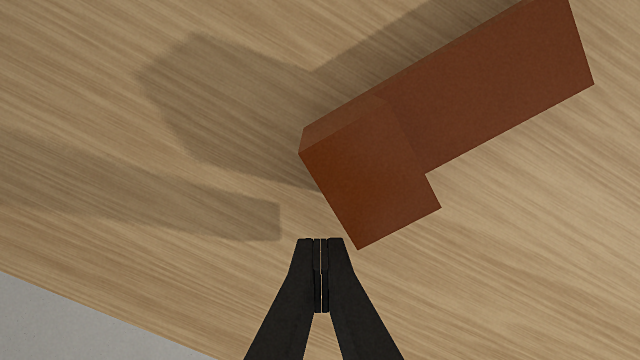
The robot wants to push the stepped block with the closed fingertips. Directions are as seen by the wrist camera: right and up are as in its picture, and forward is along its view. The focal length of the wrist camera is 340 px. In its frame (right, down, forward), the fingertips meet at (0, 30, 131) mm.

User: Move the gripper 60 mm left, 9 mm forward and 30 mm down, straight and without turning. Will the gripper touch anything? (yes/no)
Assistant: no

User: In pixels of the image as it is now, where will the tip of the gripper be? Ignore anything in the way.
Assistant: (174, 326)

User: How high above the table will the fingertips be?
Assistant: 19 mm
